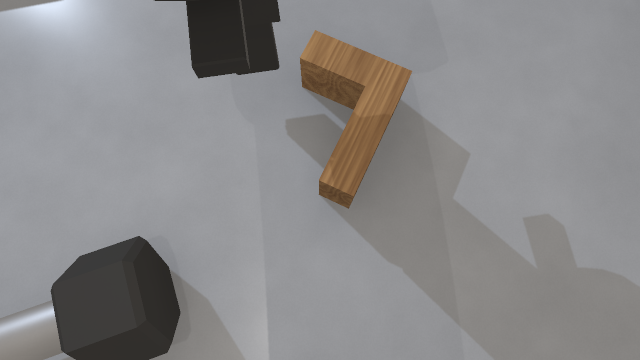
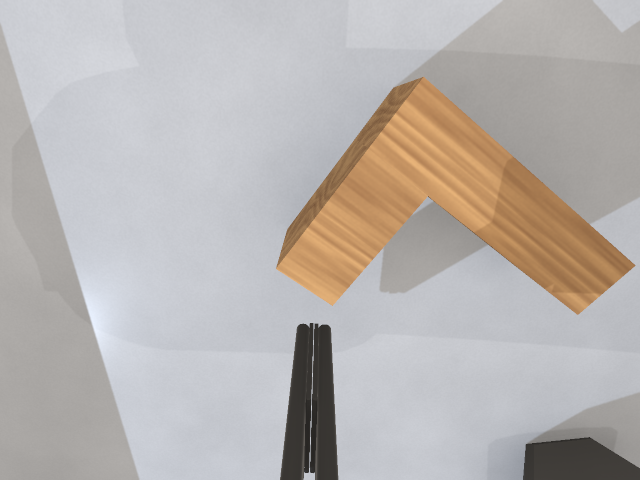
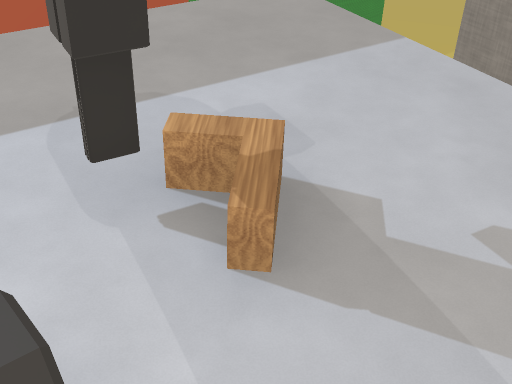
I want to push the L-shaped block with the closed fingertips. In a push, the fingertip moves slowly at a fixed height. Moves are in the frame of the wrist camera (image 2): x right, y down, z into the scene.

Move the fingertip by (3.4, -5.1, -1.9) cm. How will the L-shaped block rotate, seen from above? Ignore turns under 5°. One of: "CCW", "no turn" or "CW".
CW
